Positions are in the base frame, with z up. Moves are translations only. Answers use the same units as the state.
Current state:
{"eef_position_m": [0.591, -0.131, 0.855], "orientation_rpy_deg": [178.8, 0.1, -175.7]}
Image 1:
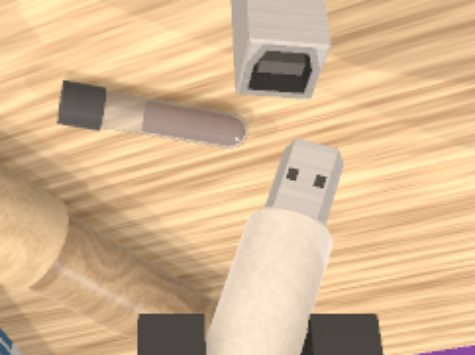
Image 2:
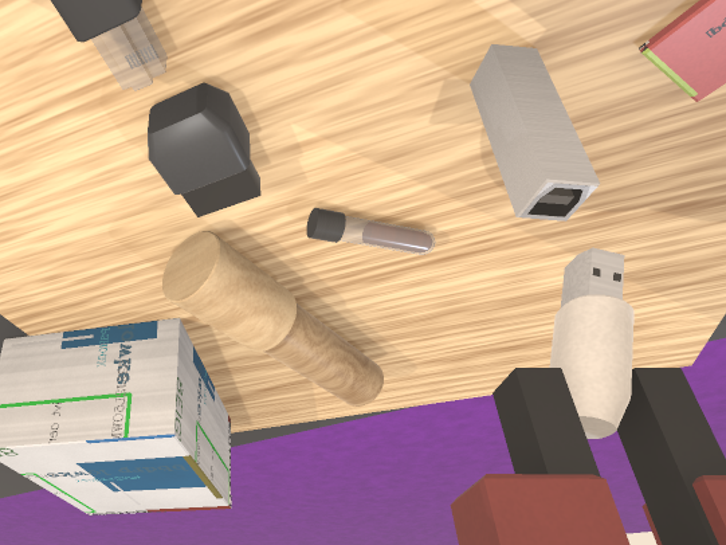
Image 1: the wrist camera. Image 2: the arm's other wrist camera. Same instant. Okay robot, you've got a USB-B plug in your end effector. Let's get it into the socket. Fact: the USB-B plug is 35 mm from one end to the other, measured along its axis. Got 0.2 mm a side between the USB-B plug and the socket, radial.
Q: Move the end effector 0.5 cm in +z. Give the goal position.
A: [0.591, -0.131, 0.860]
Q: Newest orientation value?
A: [178.8, 0.1, -175.7]
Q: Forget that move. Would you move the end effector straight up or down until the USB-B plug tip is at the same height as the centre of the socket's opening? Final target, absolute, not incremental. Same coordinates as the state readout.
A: [0.591, -0.131, 0.840]
